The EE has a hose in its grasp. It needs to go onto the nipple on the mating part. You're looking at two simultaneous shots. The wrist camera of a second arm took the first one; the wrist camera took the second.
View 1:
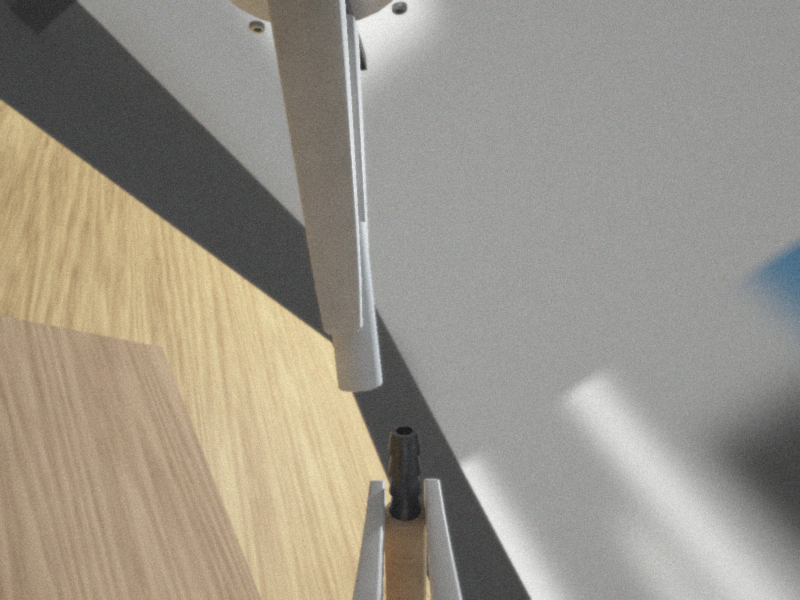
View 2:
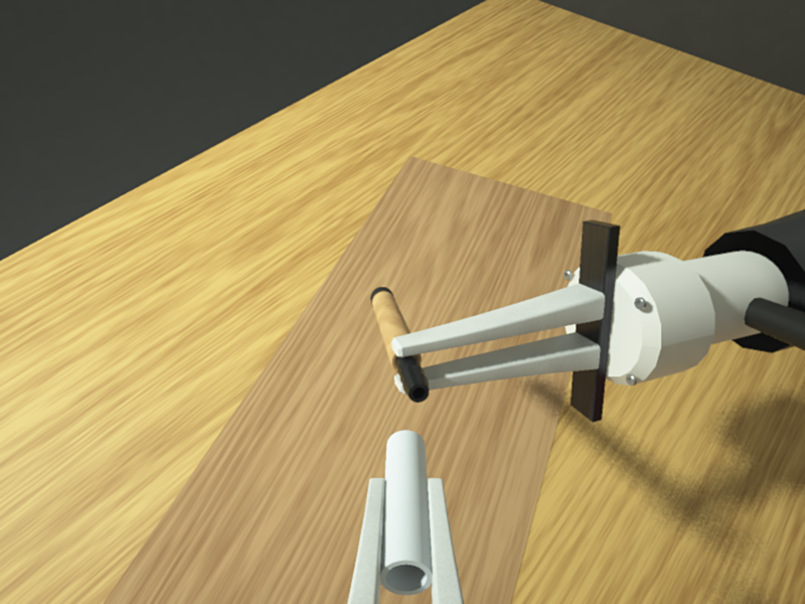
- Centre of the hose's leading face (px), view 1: (360, 385)
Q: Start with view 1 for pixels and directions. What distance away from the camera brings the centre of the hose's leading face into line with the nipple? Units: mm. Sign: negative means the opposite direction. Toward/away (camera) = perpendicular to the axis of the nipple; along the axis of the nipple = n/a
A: -8
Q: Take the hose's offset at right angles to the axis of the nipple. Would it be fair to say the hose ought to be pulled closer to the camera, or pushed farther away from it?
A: pulled
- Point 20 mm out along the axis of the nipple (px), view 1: (403, 363)
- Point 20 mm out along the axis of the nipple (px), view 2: (431, 425)
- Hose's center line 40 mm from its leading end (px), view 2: (406, 553)
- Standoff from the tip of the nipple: 10 mm
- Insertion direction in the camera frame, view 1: [0.01, 0.97, 0.25]
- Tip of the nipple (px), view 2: (418, 393)
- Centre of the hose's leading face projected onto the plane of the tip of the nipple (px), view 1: (361, 418)
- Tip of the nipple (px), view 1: (404, 430)
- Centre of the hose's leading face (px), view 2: (406, 445)
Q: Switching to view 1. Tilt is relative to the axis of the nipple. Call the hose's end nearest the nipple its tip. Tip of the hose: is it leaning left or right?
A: Right.
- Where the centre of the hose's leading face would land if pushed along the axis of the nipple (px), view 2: (401, 427)
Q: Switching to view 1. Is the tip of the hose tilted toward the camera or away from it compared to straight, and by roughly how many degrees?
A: Toward the camera, 10°
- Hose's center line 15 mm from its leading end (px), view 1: (354, 334)
